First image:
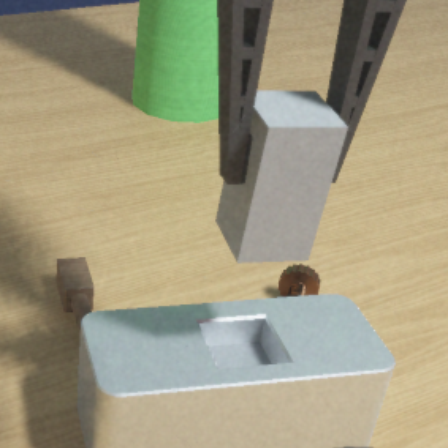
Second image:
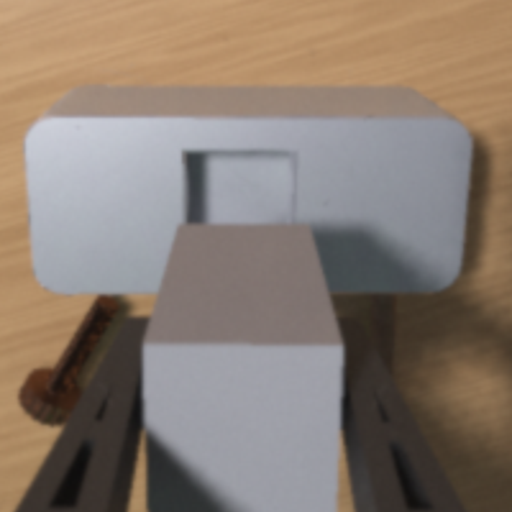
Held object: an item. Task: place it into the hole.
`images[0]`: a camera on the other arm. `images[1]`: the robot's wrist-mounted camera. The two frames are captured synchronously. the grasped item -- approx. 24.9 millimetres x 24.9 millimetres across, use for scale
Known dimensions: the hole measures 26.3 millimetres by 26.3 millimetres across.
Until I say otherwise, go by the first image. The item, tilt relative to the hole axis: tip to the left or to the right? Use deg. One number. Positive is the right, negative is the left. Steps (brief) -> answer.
Tip at [260, 240]
30 mm back along its center line: [279, 162]
If it were straight, that would be at [275, 160]
The difference has a component of 4.8 px to the right
At about 3.19 px/mm, that's 4.8 / 3.19 = 1.5 mm
Its tail end leans asin(1.5 / 30) = 3° that way, so its tip points to the left
Answer: -3
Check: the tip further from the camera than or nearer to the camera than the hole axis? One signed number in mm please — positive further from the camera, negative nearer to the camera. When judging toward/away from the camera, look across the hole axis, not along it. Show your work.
The first image: tip at [260, 240], hole at [243, 340]
The second image: tip at [243, 285], hole at [239, 204]
Let g be the gap along the axis, d the offset away from the first image's camera, and s the offset to the right in the first image
s ≈ -0.5 mm
In the first image it looks 34.6 mm out along the axis: 0.79 g + 0.62 d = 34.6
In the second image it looks 15.6 mm out along the axis: 0.33 g + 0.82 d - 0.46 s = 15.6
Solving: g = 42.5 mm, d = 1.6 mm
Answer: 1.6
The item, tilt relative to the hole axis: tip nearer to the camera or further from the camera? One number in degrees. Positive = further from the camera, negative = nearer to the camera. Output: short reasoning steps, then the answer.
If it were straight, the item would be seen about 59° from end-on
It's seen about 57° from end-on
Its tail end leans 59 - 57 = 2° nearer to the camera, so its tip points further from the camera
Answer: 2
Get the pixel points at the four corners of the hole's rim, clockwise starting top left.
[199, 321], [265, 316], [290, 360], [219, 367]
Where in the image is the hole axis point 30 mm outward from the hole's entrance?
[256, 273]
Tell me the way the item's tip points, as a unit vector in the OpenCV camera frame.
[-0.10, 0.80, 0.59]
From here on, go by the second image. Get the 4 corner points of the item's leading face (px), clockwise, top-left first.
[178, 223], [309, 224], [306, 345], [179, 344]
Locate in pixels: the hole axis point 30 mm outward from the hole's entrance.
[243, 251]
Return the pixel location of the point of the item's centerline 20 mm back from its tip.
[243, 332]
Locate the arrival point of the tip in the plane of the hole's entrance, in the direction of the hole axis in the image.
[238, 211]
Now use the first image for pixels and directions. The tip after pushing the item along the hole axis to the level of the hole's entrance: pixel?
[242, 337]
